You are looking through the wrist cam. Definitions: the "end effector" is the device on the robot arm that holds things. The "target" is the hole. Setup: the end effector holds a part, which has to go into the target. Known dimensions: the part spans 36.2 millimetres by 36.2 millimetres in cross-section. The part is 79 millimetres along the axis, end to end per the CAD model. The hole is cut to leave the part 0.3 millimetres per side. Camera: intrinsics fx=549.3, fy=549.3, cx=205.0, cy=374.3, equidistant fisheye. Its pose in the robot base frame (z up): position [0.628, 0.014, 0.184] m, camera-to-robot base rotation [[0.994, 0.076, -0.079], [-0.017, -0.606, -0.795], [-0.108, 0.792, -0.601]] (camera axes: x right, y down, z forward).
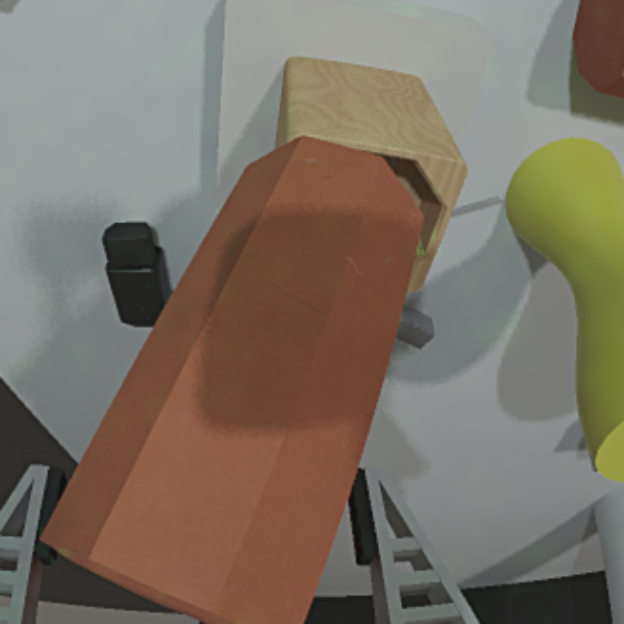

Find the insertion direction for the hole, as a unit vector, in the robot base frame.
[0.00, 0.00, -1.00]

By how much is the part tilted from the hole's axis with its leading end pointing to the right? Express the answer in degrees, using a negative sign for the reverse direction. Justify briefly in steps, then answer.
Leading end at (329, 215)
50 mm back along its center line: (243, 427)
If it were straight, that would be at (344, 424)
The difference has a component of 105.3 px to the left
At about 6.64 px/mm, that's 105.3 / 6.64 = 15.9 mm
Its tail end leans asin(15.9 / 50) = 19° that way, so its leading end points to the right
So: 19

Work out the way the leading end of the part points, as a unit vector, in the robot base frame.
[0.29, 0.14, -0.95]

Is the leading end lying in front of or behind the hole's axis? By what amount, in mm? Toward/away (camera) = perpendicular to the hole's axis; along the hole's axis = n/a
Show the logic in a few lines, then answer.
Leading end at (329, 215), hole at (363, 221)
Gap along the axis ≈ 15.9 mm
Pushed straight in, it lands at (325, 174)
Its miss has a component of 51.1 px toward the viewer
Scale that way ≈ 3.5 px/mm
Offset = 51.1 / 3.5 = 14.6 mm
So: In front, 14.6 mm

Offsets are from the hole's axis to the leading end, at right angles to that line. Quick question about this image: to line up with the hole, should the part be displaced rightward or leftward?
It should be displaced rightward.

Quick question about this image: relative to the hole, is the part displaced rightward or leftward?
It's displaced leftward.

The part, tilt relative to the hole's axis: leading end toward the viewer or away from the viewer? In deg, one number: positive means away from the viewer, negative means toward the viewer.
-3

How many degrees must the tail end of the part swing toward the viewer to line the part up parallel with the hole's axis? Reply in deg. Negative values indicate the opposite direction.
3

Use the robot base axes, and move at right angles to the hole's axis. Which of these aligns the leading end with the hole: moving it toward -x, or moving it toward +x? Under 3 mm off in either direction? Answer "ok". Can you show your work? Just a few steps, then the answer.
Move to the right ≈ 7.3 mm, along [0.96, 0.27, 0.00]
Move away from the viewer ≈ 14.6 mm, along [0.27, -0.96, 0.00]
x: 7.3 × 0.96 + 14.6 × 0.27 = 11.0 mm
So: +x
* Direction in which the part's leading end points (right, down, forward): [0.39, -0.81, 0.44]
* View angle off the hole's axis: 37°
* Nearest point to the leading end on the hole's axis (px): (371, 264)
